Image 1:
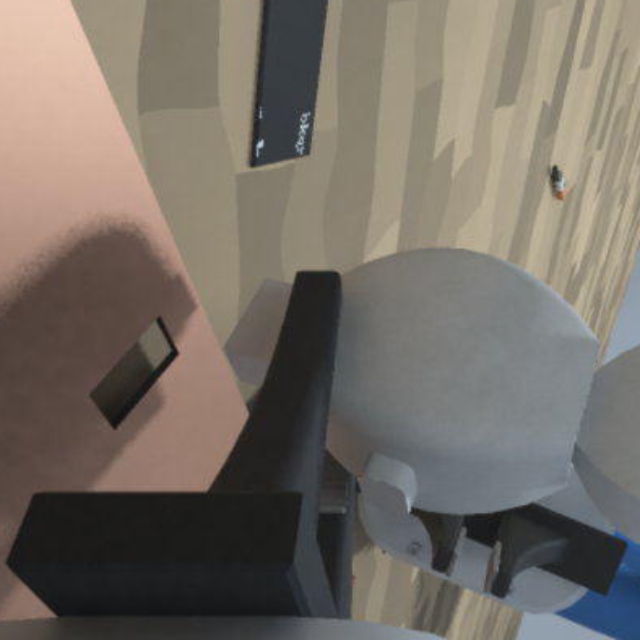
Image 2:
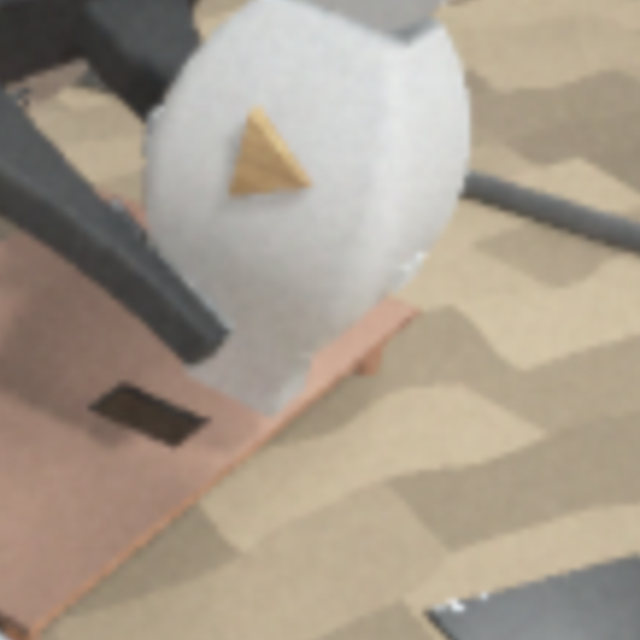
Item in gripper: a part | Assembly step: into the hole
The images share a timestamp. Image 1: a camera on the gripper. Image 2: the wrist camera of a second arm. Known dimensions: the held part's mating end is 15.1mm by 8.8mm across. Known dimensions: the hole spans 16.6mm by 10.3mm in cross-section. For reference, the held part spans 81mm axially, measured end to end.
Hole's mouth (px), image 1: (137, 373)
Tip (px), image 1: (250, 328)
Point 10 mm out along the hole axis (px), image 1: (188, 395)
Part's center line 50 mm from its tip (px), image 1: (549, 407)
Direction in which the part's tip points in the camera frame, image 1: [-0.95, -0.24, 0.21]
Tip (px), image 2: (242, 383)
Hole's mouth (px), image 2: (148, 414)
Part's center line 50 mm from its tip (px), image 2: (339, 50)
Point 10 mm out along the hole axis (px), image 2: (154, 358)
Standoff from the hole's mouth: 1.16 cm
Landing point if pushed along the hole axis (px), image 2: (232, 450)
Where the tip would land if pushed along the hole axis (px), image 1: (193, 305)
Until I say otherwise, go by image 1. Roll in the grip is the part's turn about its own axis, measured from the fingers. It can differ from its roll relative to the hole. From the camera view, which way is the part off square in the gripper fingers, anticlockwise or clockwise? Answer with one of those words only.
anticlockwise
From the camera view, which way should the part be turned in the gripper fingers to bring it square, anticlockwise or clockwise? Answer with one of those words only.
clockwise
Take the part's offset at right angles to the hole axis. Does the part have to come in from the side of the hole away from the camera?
Yes
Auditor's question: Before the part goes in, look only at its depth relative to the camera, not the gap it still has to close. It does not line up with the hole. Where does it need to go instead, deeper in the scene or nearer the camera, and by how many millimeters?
Nearer the camera, 6.0 mm
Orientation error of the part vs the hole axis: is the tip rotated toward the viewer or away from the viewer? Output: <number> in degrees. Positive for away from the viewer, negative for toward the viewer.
-2
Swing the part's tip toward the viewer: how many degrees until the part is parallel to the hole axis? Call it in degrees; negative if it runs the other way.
-2
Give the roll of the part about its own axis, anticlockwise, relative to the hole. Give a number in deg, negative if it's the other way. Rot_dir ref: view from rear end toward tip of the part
2
